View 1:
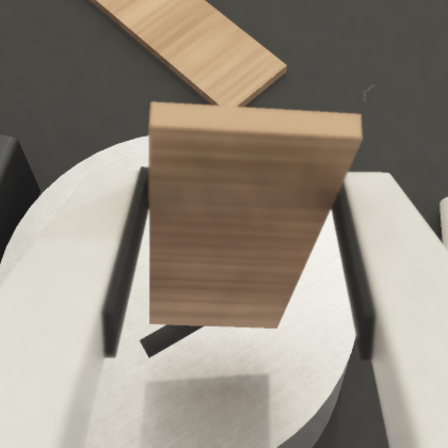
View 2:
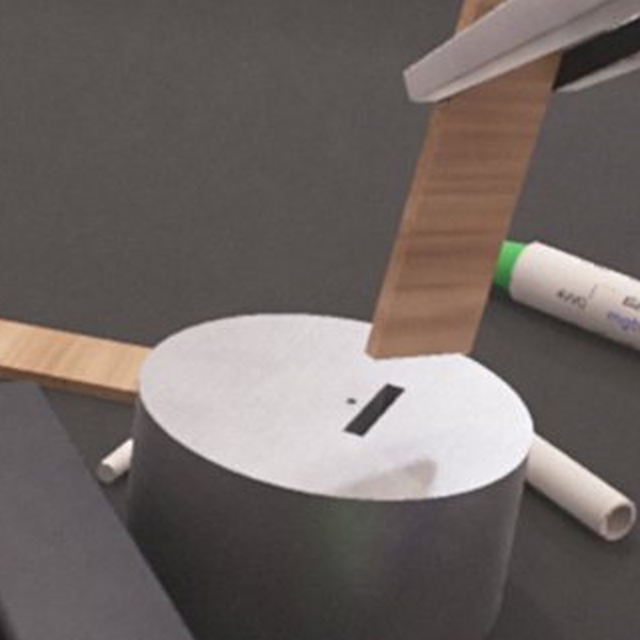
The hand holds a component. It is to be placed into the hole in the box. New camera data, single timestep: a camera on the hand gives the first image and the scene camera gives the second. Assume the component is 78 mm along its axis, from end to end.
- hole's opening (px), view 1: (198, 318)
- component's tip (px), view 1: (213, 318)
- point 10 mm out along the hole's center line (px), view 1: (195, 300)
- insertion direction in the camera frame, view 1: [0.00, 0.54, 0.84]
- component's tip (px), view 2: (417, 353)
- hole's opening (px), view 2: (375, 409)
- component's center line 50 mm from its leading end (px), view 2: (489, 113)
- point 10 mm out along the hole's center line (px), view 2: (382, 363)
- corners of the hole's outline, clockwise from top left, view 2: (386, 382), (407, 388), (362, 437), (341, 430)
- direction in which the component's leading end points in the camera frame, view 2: [-0.22, 0.92, 0.33]
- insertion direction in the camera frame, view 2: [-0.10, 0.93, 0.34]
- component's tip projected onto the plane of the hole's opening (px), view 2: (407, 417)
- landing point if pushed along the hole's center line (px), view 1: (216, 341)
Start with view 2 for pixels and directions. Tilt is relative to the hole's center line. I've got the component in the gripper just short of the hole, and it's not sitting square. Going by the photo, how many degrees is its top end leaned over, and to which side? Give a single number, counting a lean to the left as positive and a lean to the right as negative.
-7°
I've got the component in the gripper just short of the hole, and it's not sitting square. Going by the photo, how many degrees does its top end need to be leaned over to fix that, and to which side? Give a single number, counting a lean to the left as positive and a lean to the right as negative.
7°
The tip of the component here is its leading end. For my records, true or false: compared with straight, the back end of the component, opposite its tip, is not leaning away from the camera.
False
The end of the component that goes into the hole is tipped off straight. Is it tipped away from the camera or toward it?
toward
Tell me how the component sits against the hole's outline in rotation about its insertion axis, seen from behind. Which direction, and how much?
Clockwise, 32 degrees
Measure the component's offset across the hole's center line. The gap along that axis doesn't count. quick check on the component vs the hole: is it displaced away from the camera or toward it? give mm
toward the camera, 1.0 mm
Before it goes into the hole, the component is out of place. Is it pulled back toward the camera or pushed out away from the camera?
Pulled back
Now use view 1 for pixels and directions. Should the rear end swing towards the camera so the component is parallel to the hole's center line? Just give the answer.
no
